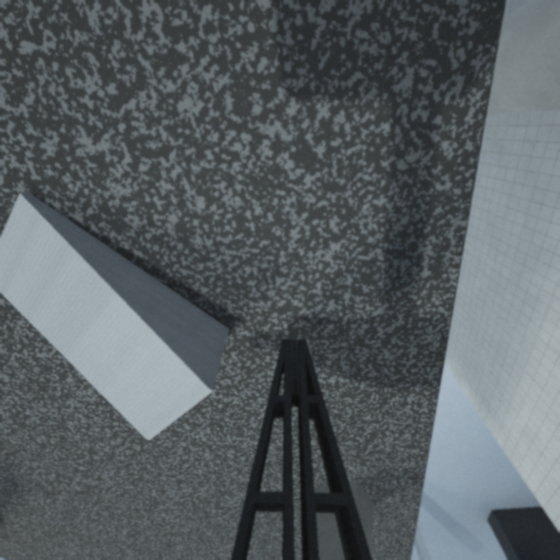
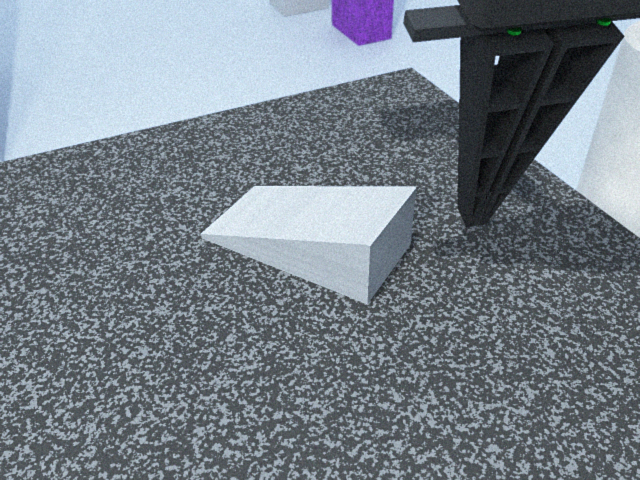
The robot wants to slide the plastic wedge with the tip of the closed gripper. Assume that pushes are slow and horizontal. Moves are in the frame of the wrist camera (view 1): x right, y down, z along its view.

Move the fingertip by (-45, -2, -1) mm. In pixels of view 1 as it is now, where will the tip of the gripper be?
(196, 342)

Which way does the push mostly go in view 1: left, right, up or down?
left

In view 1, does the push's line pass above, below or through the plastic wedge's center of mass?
Through it

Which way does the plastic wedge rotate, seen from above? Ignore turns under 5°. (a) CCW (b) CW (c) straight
c
